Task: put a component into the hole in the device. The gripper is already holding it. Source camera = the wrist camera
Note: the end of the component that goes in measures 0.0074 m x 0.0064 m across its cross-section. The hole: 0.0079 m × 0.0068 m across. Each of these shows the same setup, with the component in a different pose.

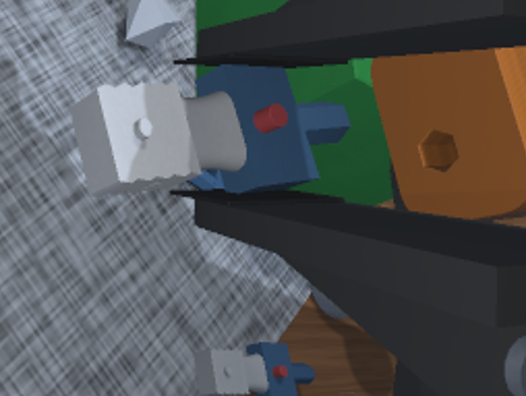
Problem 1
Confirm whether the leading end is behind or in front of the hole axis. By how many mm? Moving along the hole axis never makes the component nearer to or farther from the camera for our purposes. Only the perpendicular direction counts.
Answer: Behind, 2.5 mm
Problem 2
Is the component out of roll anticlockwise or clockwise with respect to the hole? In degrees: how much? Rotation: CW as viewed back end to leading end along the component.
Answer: Anticlockwise, 2°
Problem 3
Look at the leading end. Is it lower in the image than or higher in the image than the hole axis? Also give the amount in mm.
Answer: Higher, 5.6 mm
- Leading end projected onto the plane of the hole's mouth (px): [424, 120]

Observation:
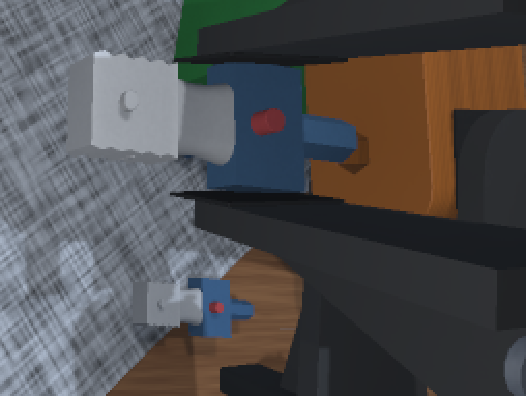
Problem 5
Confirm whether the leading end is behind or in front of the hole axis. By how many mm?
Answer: Behind, 0.2 mm
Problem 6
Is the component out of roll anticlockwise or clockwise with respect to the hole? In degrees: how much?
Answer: Anticlockwise, 5°
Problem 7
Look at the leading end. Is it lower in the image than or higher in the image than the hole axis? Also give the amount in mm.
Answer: Higher, 1.8 mm
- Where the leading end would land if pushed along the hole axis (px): [350, 141]

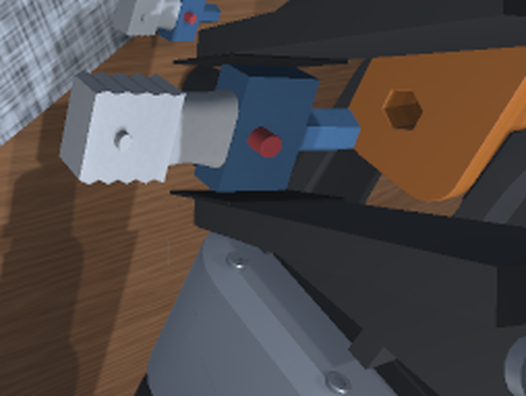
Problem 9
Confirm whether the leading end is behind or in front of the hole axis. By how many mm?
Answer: In front, 2.0 mm
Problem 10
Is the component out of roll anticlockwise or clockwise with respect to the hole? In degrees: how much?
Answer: Anticlockwise, 12°
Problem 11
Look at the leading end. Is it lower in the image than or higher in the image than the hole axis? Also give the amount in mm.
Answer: Lower, 1.8 mm
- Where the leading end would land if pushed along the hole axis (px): [413, 117]

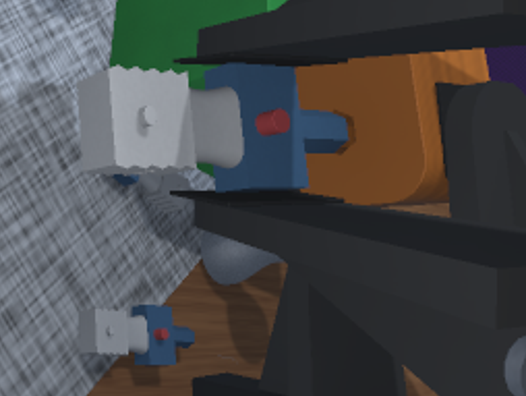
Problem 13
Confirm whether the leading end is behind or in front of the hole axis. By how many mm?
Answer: 0.0 mm
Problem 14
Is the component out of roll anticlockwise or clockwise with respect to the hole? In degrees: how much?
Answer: 0°
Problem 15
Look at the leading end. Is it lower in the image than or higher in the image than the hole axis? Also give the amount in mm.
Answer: 0.0 mm
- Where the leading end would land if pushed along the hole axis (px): [336, 132]

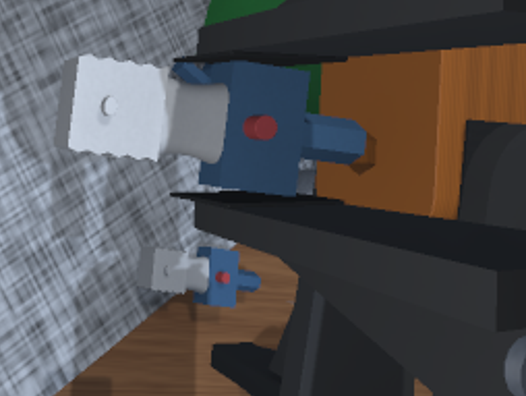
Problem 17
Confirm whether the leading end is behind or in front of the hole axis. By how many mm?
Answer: In front, 0.2 mm
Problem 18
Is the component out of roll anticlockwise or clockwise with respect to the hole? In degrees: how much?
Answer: 0°
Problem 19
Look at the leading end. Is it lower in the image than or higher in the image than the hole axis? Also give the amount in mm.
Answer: Higher, 1.4 mm
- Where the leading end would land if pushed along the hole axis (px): [360, 143]

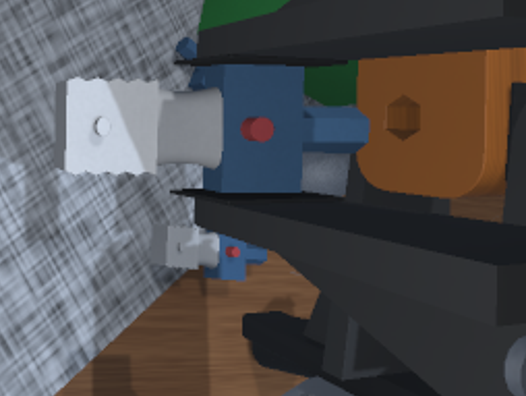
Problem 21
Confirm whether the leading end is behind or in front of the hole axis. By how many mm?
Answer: In front, 2.0 mm
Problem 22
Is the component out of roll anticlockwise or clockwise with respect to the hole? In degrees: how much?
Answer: 0°
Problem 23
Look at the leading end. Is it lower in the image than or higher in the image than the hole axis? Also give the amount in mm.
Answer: Lower, 2.2 mm
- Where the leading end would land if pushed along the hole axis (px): [411, 131]

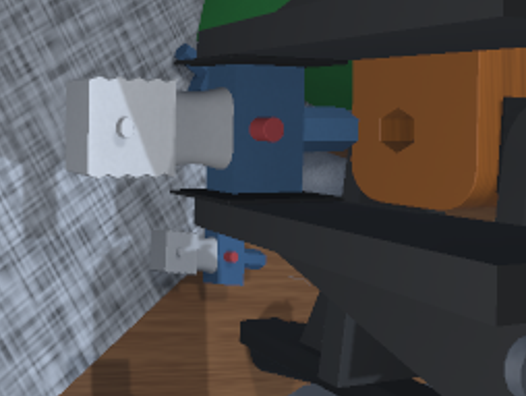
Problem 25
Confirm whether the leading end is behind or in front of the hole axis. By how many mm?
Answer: 0.0 mm
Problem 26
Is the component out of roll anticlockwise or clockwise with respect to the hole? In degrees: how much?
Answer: 0°
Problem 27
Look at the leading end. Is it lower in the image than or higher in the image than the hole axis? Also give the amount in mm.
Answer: 0.0 mm
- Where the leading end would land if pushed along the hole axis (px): [396, 130]

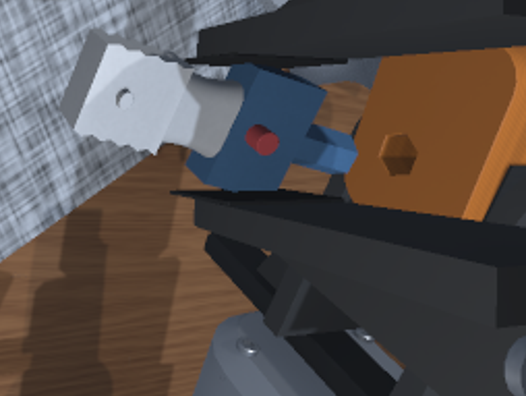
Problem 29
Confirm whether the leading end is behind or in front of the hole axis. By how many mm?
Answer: In front, 0.1 mm
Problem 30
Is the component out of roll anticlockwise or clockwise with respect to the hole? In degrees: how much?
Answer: 0°
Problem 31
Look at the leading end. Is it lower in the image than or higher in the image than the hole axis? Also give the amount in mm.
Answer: 0.0 mm
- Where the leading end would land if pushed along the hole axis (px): [397, 154]
